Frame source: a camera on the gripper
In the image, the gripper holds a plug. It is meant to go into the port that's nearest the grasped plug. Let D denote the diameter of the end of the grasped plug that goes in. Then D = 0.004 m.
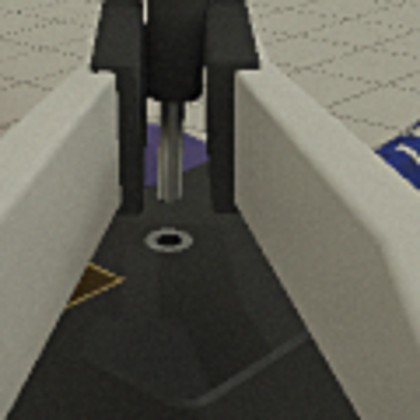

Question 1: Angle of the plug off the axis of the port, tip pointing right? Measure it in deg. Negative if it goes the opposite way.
-2
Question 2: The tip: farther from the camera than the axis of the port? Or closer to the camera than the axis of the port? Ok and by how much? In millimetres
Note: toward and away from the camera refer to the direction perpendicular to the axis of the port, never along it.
Farther, 1.8 mm
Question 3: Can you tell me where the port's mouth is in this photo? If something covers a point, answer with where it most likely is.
[168, 240]
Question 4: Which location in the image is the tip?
[168, 199]
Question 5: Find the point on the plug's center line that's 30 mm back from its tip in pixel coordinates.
[176, 20]
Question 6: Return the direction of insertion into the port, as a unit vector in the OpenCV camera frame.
[-0.01, 0.94, 0.33]
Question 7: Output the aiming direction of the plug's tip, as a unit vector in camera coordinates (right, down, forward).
[-0.04, 0.95, 0.31]
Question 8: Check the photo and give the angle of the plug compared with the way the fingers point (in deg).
92°
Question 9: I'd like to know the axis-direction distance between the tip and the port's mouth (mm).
6.6 mm
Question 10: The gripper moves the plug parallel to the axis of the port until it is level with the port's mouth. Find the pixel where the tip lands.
[168, 235]
